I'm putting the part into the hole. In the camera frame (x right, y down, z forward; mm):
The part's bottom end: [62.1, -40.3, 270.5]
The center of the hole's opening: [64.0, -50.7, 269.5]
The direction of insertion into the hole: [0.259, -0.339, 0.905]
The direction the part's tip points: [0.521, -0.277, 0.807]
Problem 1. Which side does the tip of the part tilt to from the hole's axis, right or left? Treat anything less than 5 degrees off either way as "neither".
Right

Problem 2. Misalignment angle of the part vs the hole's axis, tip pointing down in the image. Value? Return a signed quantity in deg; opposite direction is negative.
1

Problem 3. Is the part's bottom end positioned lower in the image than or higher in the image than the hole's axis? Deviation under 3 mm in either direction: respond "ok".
Lower

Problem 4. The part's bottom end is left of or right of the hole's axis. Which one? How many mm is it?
Left, 1.1 mm
